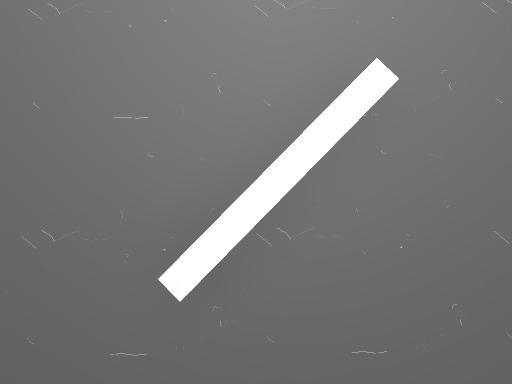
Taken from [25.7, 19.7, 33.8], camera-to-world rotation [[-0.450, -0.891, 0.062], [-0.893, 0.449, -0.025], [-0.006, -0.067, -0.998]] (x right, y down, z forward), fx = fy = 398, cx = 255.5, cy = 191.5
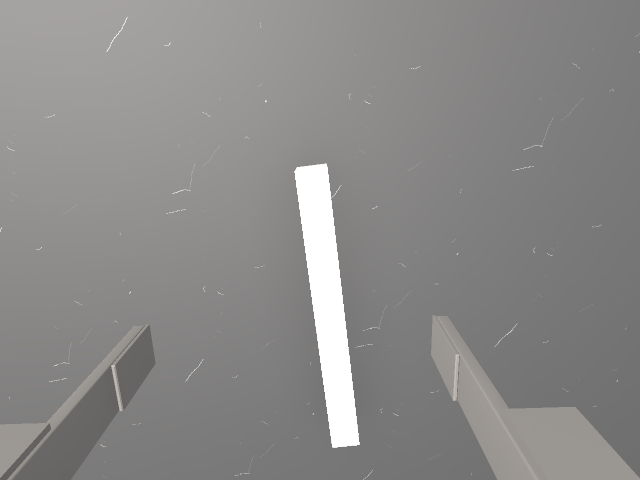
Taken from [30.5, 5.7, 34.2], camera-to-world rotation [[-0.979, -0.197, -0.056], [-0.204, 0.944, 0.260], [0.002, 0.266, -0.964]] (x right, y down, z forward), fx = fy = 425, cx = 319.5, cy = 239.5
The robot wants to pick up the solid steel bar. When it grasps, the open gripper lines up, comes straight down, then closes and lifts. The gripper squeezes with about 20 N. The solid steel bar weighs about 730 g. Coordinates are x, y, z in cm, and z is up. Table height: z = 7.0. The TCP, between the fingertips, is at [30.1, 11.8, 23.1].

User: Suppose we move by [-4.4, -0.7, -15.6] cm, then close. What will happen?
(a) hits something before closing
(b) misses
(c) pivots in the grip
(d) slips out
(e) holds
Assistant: a

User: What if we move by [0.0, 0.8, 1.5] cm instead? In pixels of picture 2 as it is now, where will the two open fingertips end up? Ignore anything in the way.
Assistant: [127, 400] and [438, 390]

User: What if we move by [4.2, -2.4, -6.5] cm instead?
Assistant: [117, 197] and [311, 190]

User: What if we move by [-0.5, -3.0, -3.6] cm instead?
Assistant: [215, 220] and [443, 212]
